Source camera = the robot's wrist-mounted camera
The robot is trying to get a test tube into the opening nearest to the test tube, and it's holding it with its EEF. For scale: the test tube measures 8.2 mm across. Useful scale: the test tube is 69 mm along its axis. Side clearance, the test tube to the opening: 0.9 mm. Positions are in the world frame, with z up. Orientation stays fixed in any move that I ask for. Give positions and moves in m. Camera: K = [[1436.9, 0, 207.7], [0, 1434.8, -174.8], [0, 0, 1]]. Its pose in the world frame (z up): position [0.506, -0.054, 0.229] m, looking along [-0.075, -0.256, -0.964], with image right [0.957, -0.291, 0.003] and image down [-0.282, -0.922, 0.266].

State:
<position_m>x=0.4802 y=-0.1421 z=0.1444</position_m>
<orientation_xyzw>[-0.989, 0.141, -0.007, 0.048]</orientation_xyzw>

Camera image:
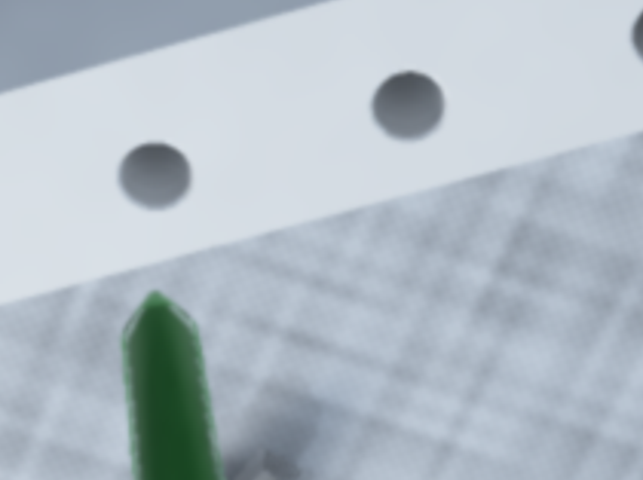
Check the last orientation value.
[-0.989, 0.141, -0.007, 0.048]
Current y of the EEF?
-0.1421 m
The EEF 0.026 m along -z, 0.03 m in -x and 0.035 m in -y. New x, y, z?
x=0.4502 y=-0.1771 z=0.1184
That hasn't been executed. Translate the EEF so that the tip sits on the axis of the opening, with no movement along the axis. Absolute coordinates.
x=0.4769 y=-0.1484 z=0.1444
